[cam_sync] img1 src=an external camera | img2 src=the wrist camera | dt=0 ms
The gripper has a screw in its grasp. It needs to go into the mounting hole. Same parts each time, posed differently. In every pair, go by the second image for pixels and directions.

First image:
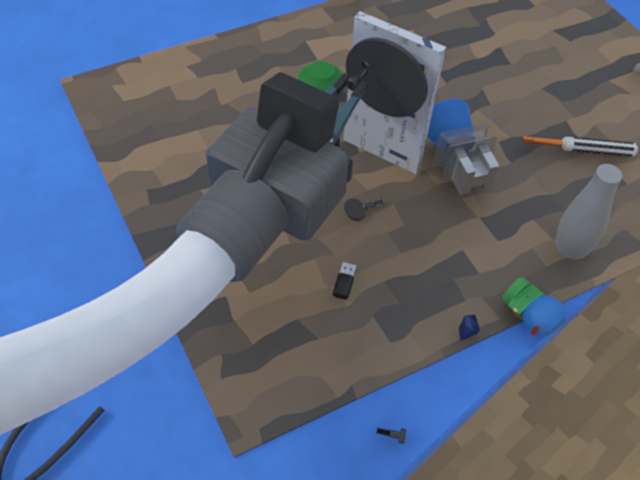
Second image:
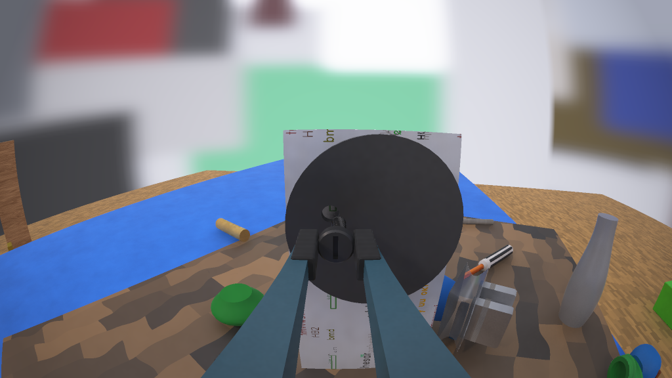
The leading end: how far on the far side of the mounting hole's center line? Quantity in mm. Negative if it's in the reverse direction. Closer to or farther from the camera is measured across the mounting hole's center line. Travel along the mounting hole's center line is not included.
1.7

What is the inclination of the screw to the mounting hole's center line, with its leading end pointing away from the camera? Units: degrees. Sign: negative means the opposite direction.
1

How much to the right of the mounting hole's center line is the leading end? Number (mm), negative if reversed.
3.3

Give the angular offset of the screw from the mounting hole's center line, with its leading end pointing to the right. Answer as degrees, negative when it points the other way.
3
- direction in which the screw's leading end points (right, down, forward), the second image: [0.05, -0.21, 0.98]
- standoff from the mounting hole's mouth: 5.7 mm

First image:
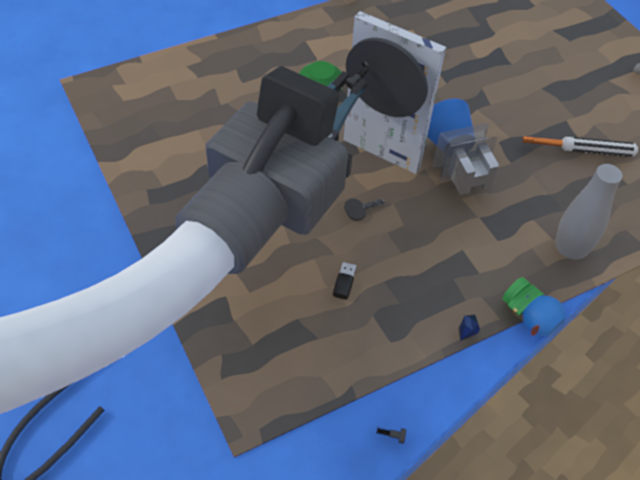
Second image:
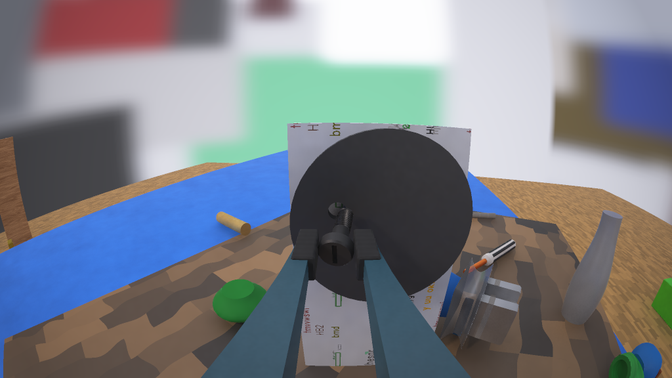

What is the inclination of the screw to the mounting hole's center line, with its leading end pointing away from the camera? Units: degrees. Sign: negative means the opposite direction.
-15

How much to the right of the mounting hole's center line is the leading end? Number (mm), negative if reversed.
3.3

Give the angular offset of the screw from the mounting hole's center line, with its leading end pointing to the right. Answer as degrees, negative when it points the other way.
12
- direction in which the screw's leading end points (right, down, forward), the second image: [0.19, -0.50, 0.85]
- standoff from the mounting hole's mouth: 3.5 mm

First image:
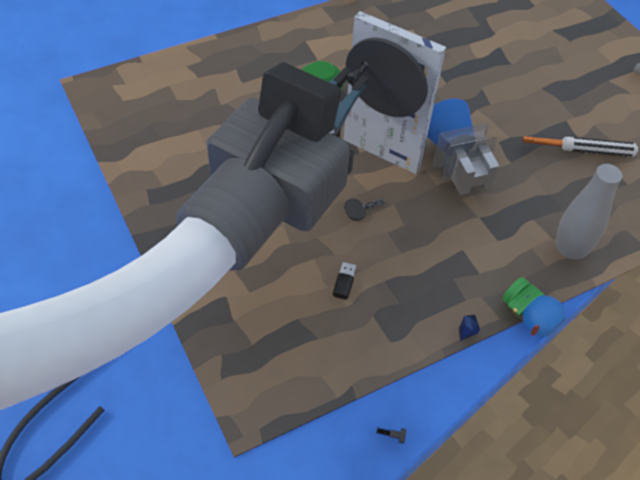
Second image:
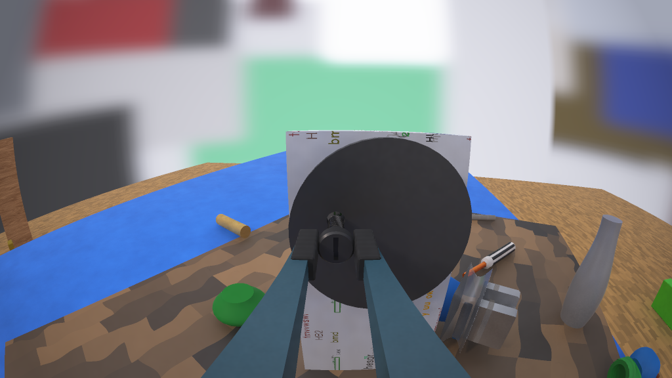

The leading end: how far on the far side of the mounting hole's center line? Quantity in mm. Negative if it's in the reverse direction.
0.0

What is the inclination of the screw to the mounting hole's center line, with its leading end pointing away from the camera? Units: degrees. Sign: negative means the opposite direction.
0

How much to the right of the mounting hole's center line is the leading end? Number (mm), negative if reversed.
0.0

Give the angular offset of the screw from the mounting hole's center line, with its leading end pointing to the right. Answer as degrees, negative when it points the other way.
0
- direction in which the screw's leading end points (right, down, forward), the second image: [0.00, -0.26, 0.96]
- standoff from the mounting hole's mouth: 1.4 mm

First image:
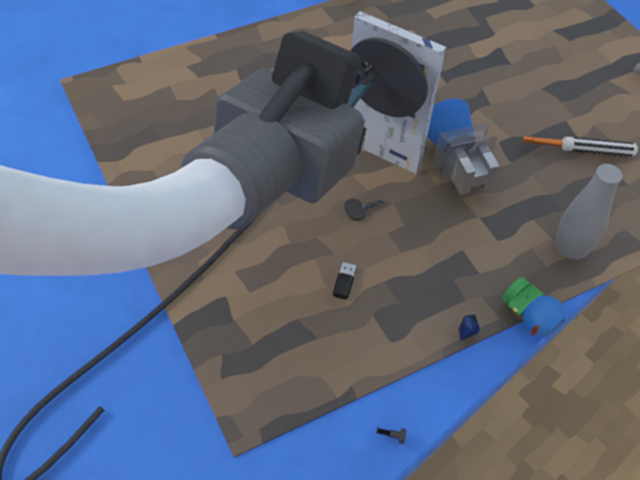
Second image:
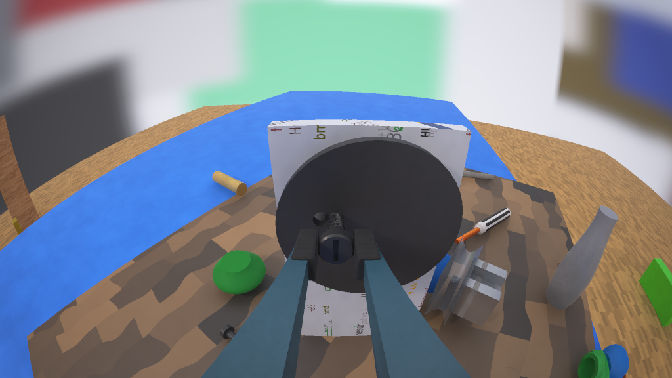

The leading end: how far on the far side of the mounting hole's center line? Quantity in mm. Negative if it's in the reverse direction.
-0.9

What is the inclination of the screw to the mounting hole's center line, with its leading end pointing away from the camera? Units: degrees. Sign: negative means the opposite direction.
10

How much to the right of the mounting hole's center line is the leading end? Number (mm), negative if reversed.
5.3

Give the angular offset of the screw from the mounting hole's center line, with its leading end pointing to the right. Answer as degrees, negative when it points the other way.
0
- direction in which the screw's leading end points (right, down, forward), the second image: [0.00, -0.34, 0.94]
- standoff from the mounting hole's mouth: 0.6 mm

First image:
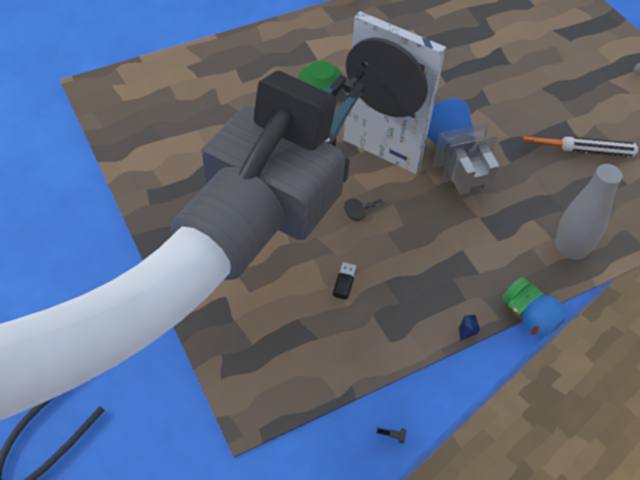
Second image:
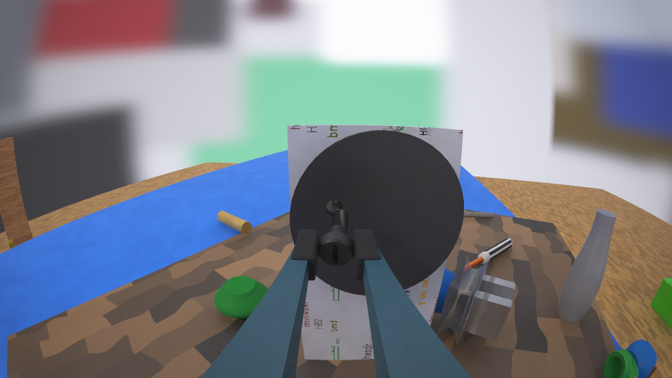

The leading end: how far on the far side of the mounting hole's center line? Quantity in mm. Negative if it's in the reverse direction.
-0.7

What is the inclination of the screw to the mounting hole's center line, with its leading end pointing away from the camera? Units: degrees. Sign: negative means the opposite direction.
-13

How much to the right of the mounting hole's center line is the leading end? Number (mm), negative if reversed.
2.4

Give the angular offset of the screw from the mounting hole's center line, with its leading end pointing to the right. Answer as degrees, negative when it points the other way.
5
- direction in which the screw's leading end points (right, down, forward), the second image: [0.09, -0.48, 0.88]
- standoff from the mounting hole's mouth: 9.3 mm

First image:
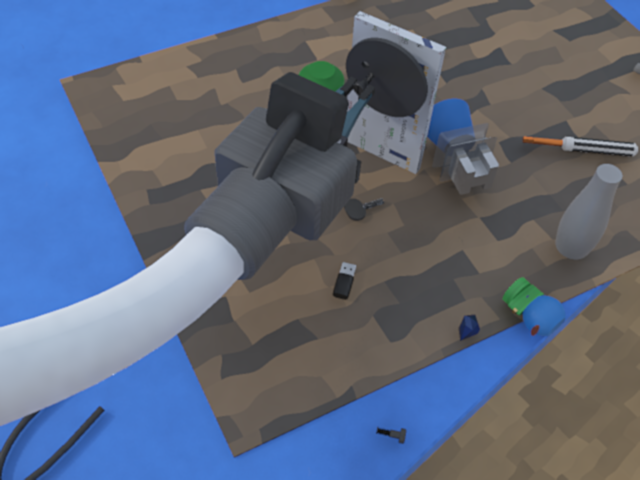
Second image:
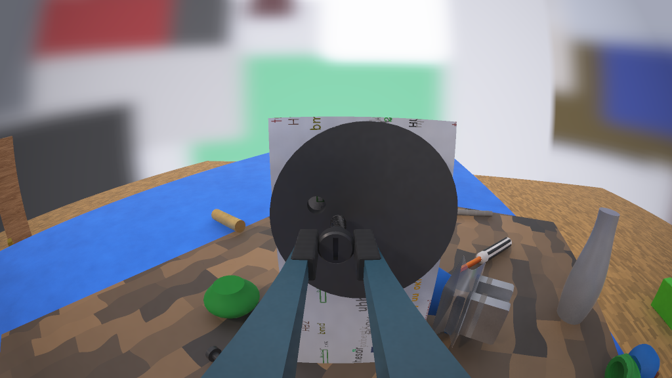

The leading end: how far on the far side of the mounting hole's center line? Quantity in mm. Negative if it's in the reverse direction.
5.0

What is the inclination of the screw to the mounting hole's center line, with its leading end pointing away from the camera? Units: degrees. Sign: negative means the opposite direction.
0

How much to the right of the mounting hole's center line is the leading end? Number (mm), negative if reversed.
8.9

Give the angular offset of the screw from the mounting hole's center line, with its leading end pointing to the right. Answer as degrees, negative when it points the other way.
3
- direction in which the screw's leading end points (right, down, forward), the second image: [0.05, -0.27, 0.96]
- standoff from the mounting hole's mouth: 2.5 mm
